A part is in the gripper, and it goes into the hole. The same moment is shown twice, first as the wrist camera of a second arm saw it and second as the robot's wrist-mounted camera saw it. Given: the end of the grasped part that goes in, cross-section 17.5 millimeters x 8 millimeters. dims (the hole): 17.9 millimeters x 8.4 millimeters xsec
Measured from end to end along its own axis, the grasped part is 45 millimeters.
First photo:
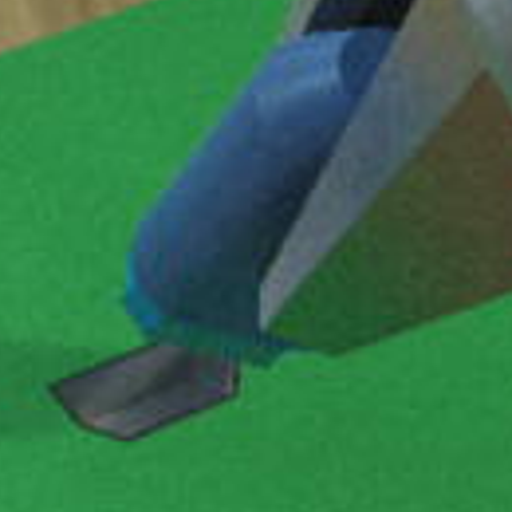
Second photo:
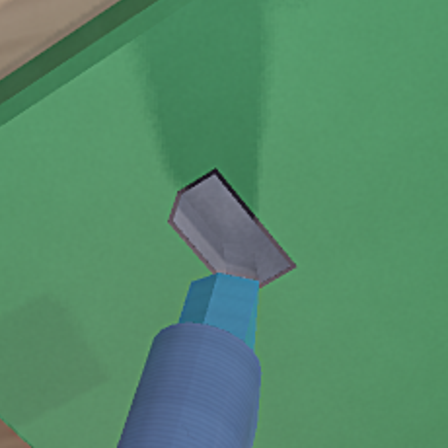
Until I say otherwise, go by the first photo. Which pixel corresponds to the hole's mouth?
(154, 385)
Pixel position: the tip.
(209, 316)
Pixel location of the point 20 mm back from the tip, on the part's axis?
(293, 223)
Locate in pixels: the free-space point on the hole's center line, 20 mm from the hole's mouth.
(189, 245)
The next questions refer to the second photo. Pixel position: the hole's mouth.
(226, 236)
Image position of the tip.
(223, 320)
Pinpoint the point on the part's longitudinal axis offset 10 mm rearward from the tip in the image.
(203, 393)
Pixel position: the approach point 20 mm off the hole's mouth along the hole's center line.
(238, 348)
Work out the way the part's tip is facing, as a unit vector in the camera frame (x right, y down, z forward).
[0.24, -0.54, 0.81]
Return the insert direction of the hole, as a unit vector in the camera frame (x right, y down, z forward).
[-0.04, -0.38, 0.92]
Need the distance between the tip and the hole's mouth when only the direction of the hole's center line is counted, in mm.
12 mm
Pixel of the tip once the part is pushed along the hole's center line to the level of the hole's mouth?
(217, 256)
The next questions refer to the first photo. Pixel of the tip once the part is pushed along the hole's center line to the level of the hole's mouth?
(187, 397)
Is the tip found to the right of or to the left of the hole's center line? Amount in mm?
Right, 3 mm
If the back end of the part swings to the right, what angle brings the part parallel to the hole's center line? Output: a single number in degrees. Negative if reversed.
-13.8
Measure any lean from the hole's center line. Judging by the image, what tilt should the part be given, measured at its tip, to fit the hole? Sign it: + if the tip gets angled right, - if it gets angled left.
13.8°
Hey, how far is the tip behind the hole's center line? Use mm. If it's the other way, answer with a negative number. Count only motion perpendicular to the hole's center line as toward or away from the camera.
-1
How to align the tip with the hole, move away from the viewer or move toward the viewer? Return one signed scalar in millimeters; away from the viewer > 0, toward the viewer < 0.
1
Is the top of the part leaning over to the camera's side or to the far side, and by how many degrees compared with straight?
To the camera's side, 14.3 degrees.
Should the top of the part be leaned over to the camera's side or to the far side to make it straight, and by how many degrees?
To the far side, 14.3 degrees.
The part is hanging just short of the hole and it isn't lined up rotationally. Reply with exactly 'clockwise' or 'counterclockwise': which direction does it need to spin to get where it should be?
counterclockwise
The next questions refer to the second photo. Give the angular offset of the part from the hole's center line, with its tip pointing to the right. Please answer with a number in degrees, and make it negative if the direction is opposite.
17.2
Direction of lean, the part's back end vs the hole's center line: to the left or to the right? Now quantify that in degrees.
Left, 17.2 deg
